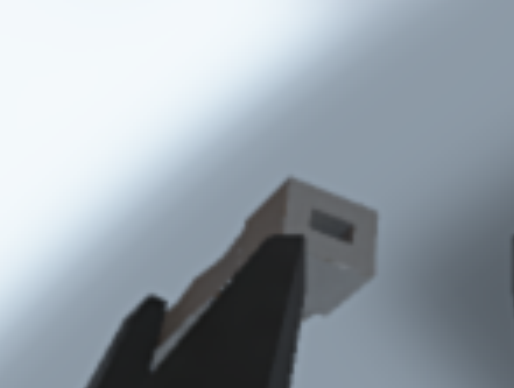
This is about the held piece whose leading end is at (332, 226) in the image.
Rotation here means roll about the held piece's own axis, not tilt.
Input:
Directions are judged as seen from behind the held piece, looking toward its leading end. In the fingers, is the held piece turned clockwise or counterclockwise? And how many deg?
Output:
5° clockwise
